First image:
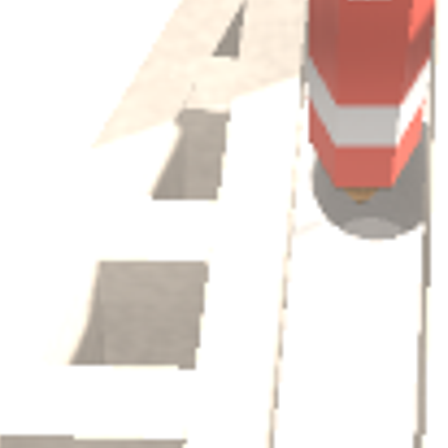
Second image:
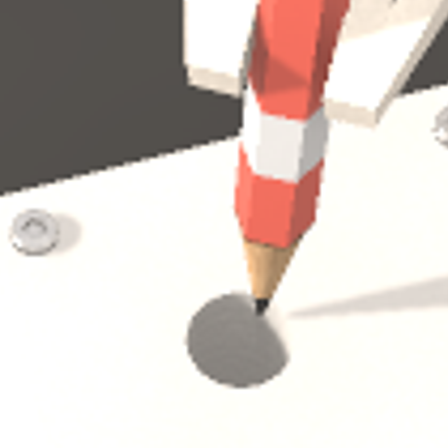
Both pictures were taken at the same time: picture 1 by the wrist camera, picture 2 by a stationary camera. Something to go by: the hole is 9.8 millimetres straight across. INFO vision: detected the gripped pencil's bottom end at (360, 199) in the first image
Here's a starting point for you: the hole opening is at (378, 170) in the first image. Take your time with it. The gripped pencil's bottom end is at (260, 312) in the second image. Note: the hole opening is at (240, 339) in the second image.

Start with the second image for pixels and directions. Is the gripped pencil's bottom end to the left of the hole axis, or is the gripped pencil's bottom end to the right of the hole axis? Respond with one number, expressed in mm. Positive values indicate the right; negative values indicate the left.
2
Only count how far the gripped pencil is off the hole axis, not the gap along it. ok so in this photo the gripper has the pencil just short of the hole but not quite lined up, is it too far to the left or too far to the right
too far to the right
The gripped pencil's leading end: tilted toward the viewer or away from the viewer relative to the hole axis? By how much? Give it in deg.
0°
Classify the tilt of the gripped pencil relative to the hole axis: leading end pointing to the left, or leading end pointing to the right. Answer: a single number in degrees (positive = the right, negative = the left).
0
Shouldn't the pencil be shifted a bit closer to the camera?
Yes
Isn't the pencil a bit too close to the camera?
No
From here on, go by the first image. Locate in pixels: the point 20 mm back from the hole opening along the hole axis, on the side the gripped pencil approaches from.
(385, 93)
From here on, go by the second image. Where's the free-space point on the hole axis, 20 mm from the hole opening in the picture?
(254, 222)
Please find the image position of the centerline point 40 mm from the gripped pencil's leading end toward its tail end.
(296, 51)
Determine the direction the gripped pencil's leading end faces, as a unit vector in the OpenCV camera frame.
[0.03, 0.34, 0.94]
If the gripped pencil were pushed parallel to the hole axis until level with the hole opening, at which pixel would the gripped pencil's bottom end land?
(259, 320)
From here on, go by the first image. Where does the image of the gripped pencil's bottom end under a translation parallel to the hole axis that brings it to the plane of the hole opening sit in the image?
(359, 204)
